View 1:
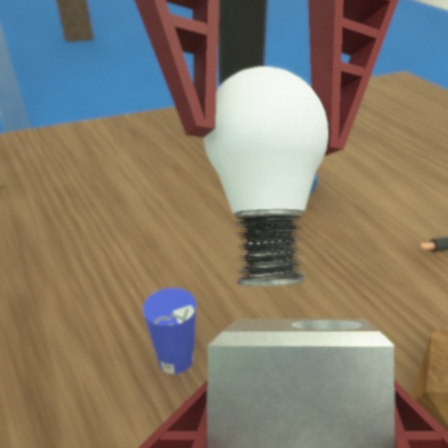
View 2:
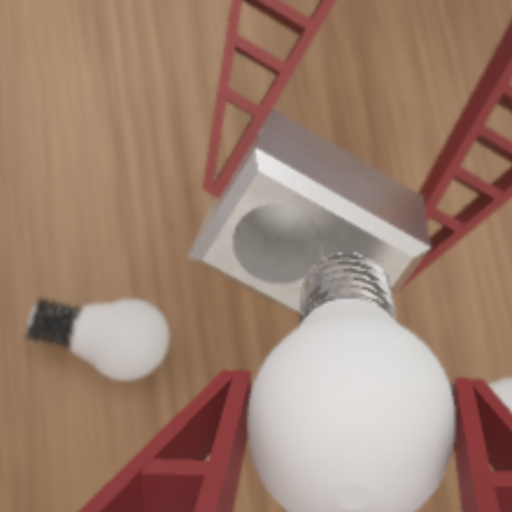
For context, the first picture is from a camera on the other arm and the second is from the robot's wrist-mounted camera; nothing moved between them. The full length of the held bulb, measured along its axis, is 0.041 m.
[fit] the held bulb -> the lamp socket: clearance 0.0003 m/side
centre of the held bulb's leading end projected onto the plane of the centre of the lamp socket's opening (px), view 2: x=347, y=262
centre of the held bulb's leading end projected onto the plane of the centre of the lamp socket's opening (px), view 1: x=271, y=326
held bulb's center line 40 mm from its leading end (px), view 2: x=354, y=486
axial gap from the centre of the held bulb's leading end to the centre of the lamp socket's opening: 9 mm
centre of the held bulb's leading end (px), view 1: x=271, y=283
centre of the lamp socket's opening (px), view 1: x=327, y=324

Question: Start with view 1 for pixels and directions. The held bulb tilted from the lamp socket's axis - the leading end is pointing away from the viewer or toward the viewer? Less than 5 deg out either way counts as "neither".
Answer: neither

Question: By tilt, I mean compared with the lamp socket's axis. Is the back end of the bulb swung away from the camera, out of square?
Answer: No
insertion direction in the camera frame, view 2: [0.02, -0.35, 0.94]
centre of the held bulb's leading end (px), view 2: x=346, y=290
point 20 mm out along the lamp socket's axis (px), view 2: x=261, y=313

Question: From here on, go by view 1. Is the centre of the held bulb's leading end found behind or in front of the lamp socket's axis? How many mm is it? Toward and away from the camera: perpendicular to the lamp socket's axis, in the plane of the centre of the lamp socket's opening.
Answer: in front, 3 mm
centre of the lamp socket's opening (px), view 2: x=278, y=244
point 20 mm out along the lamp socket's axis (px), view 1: x=327, y=226

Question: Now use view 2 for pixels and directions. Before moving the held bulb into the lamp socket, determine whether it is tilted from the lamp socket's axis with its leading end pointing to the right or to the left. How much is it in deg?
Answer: left, 2.7 deg

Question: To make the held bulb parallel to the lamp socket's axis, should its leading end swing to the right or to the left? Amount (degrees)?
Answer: right, 2.7 deg

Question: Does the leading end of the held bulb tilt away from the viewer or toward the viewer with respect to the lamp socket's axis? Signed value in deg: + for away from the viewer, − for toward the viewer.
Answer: 1.3

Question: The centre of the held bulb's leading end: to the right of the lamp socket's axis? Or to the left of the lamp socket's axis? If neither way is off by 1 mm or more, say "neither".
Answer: right
